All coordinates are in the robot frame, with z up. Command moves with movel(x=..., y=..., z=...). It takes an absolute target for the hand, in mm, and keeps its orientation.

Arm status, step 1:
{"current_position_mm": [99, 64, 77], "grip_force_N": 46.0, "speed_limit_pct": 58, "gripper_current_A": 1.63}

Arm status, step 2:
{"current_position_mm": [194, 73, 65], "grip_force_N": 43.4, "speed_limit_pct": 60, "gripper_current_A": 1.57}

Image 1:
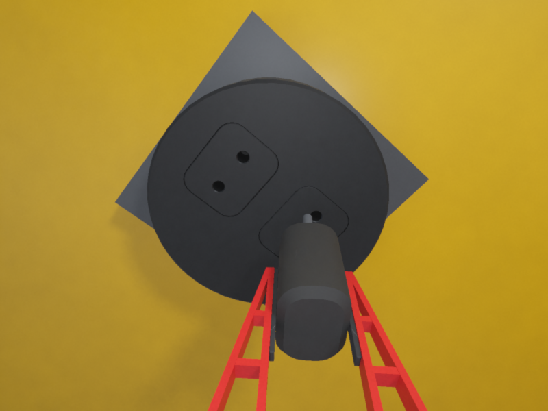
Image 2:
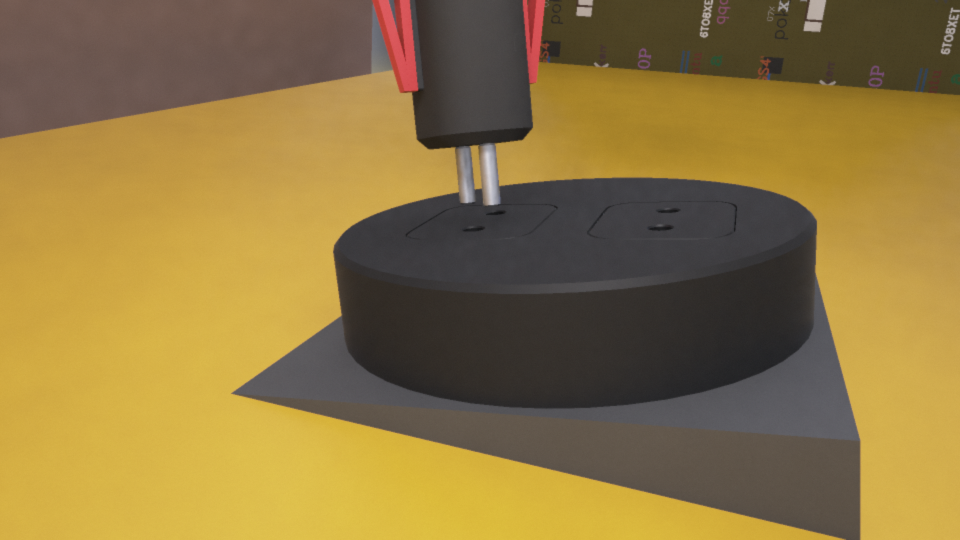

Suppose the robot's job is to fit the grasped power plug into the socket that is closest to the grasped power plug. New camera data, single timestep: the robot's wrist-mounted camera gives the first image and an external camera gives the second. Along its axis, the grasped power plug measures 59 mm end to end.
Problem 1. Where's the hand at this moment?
[194, 73, 65]
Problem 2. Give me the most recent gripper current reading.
1.57 A
